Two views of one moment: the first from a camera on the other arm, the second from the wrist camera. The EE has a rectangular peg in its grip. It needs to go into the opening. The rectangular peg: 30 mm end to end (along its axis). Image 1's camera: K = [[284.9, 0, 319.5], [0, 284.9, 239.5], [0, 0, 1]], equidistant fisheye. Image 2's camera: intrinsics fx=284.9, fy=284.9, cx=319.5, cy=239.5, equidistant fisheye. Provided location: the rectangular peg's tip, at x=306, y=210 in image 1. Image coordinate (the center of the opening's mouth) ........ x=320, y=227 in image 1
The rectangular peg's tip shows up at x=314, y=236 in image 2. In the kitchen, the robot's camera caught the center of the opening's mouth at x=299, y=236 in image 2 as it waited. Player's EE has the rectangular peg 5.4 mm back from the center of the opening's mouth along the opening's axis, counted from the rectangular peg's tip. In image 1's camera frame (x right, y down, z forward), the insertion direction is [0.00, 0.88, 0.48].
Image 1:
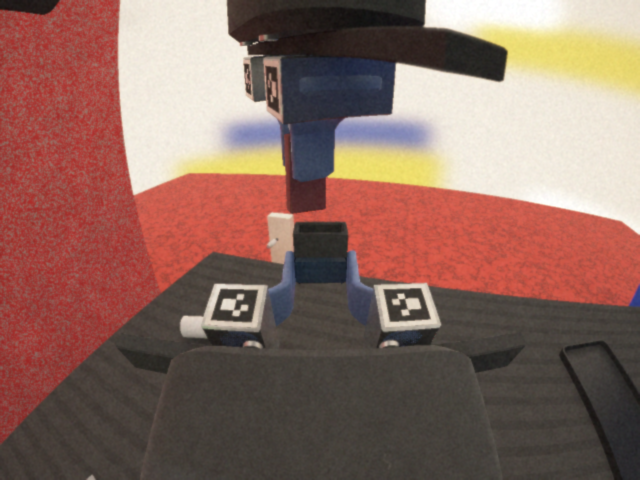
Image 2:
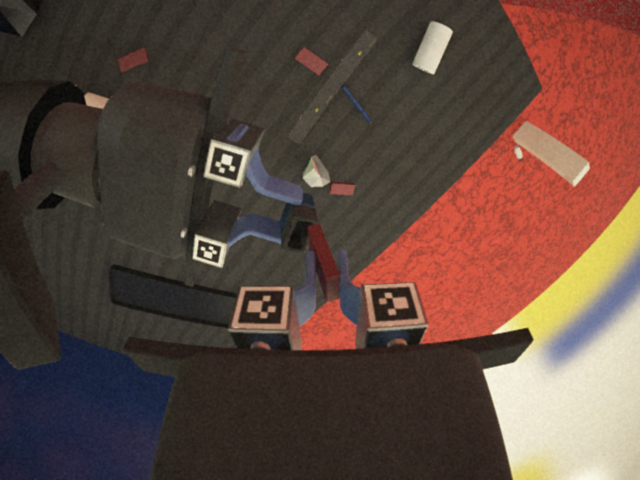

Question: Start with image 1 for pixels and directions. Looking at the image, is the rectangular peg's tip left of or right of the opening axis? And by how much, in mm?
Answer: left, 5.3 mm

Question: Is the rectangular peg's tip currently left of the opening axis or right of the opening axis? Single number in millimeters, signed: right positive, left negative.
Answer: -5.3

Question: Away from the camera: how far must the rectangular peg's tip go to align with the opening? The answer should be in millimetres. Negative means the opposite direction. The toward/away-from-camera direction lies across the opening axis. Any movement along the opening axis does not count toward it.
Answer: -4.5

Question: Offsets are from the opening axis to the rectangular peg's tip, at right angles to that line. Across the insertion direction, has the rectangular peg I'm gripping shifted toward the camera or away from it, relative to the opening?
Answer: It has shifted away from the camera.

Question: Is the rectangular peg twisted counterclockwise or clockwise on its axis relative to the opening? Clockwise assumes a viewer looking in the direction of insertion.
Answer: counterclockwise

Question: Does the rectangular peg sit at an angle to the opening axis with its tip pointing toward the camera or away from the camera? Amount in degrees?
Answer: toward, 6°
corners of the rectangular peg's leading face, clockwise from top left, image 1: x=288, y=210, x=320, y=206, x=325, y=209, x=291, y=214
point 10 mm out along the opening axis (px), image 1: x=320, y=203
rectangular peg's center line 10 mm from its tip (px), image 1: x=306, y=185
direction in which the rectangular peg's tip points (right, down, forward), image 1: [0.01, 0.92, 0.39]
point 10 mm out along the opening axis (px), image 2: x=302, y=251
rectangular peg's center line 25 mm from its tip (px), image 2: x=329, y=280
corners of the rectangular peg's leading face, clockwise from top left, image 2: x=308, y=225, x=318, y=224, x=319, y=246, x=309, y=248
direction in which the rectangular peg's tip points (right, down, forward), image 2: [-0.25, -0.67, 0.70]
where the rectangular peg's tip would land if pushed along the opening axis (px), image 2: x=312, y=229
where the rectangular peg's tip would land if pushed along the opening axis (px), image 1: x=306, y=222
